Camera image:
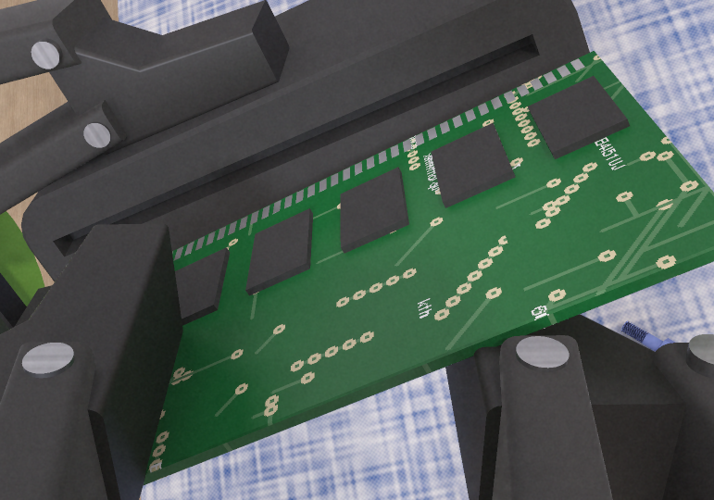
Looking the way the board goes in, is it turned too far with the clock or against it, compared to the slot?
Against it

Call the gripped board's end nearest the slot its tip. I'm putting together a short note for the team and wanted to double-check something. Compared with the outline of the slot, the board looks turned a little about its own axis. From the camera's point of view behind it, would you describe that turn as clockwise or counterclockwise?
Counterclockwise

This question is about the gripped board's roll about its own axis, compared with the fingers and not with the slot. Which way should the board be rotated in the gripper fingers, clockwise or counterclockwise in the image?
Clockwise

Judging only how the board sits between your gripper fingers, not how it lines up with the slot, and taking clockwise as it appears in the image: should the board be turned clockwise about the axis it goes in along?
Yes

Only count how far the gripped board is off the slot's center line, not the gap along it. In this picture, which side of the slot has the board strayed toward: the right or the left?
It has strayed toward the right.

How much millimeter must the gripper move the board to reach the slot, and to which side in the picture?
8.1 mm to the left
